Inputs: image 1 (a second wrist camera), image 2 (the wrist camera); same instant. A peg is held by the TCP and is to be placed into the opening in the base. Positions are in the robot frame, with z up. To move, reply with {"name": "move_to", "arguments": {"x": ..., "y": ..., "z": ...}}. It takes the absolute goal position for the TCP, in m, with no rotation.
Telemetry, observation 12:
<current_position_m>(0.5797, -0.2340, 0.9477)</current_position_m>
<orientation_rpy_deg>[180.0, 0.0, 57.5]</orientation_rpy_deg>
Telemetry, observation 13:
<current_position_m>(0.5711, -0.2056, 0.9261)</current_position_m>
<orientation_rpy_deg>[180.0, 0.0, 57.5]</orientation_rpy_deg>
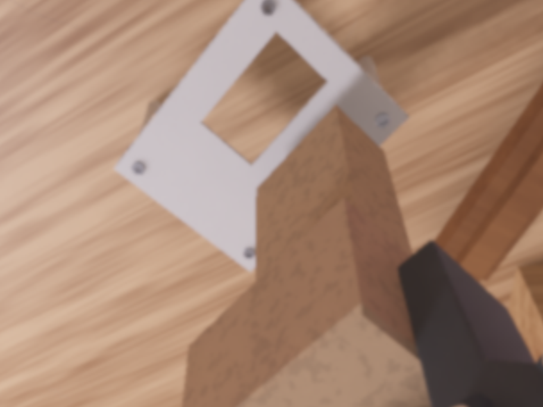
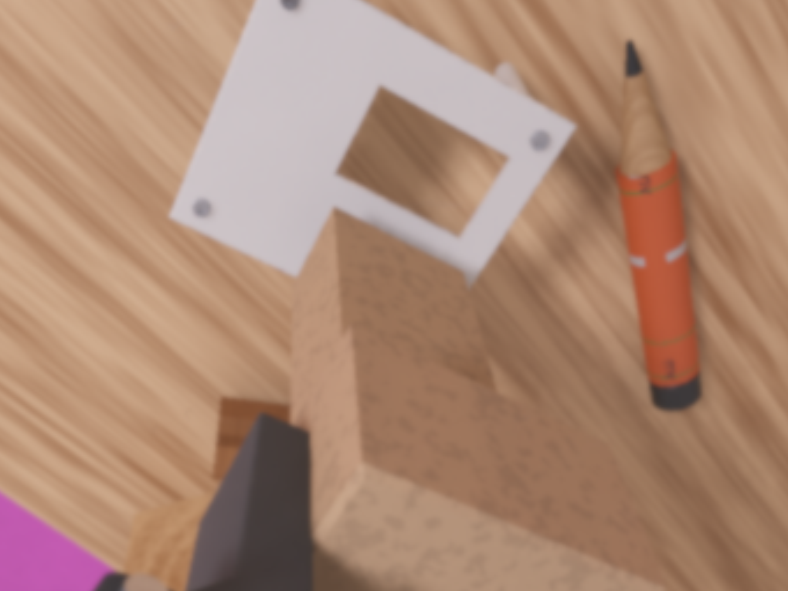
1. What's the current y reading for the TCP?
-0.2056

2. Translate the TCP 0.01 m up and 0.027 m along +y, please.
{"name": "move_to", "arguments": {"x": 0.5711, "y": -0.1786, "z": 0.9361}}

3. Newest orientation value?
[180.0, 0.0, 57.5]
